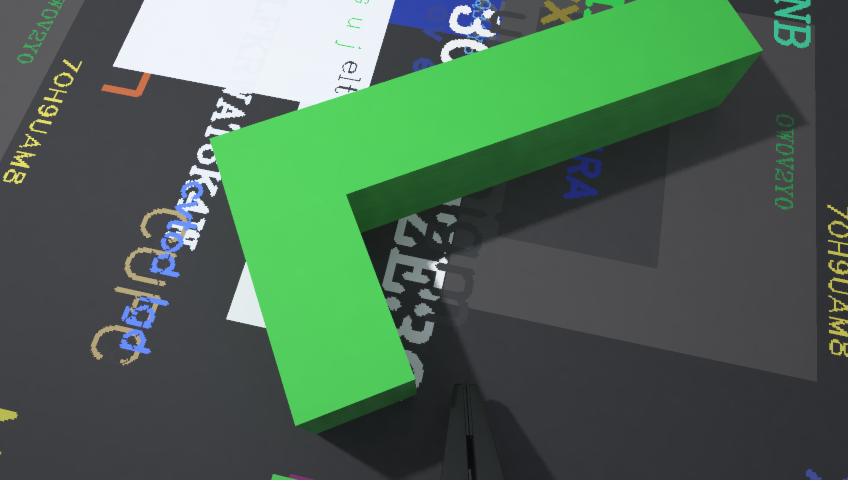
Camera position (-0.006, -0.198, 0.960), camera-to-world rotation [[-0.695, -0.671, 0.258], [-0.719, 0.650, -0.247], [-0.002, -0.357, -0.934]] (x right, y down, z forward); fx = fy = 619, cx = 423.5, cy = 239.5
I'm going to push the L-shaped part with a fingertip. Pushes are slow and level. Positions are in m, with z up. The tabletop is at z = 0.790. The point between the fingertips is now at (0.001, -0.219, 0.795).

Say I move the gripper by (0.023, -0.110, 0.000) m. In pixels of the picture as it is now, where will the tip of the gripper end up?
(659, 91)

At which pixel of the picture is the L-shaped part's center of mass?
(453, 164)

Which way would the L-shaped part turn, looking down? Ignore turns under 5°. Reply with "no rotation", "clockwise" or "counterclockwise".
counterclockwise

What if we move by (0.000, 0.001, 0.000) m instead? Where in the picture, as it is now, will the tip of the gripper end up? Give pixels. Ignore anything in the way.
(463, 399)
